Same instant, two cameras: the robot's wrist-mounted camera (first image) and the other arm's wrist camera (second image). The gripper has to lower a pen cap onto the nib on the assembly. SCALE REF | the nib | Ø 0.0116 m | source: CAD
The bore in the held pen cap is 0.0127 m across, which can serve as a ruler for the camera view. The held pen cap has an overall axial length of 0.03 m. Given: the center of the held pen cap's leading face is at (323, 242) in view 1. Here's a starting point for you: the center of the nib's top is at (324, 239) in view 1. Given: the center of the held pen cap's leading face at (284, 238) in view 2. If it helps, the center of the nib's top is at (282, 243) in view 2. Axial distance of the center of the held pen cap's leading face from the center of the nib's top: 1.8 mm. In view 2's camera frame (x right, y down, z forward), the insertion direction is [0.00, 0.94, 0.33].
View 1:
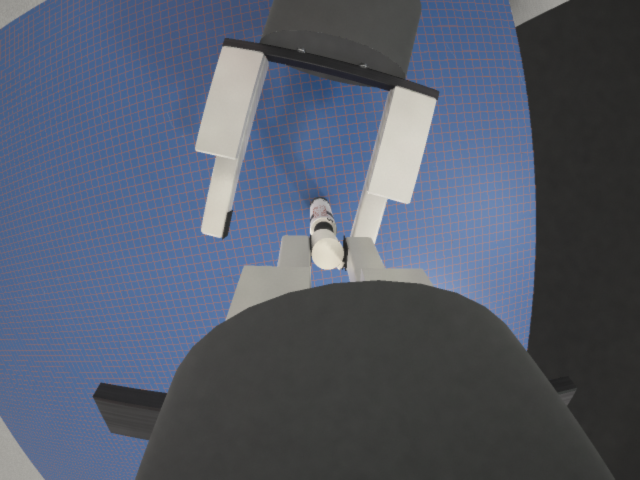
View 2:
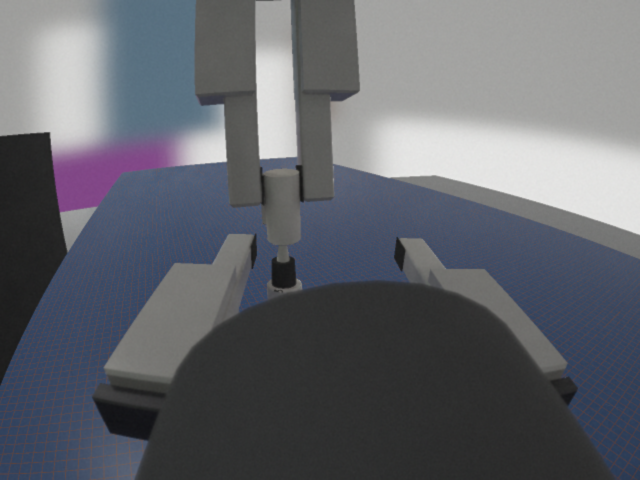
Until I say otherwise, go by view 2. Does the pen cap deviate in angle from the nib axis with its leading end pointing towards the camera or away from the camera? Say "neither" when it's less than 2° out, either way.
away
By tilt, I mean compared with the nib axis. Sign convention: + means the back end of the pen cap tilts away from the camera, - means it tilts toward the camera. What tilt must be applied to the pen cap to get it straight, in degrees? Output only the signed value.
+5.3
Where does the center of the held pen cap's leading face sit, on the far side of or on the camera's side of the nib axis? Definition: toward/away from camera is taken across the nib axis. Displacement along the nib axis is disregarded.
far side
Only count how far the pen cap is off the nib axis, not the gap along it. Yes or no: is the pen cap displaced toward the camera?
No
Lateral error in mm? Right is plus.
0.7 mm
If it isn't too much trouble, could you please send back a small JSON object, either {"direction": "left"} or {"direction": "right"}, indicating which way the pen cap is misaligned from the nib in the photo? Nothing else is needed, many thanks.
{"direction": "right"}
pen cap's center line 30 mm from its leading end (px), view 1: (327, 253)
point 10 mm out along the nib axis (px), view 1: (325, 243)
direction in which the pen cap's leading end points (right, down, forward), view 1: [-0.06, -0.17, 0.98]
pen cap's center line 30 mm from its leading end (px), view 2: (281, 172)
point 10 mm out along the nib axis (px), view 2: (282, 222)
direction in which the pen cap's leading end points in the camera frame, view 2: [0.00, 0.91, 0.42]
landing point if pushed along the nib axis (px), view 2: (284, 242)
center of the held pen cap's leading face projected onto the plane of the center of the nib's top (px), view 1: (323, 241)
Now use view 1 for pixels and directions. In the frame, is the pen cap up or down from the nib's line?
It's down from the line in the frame.
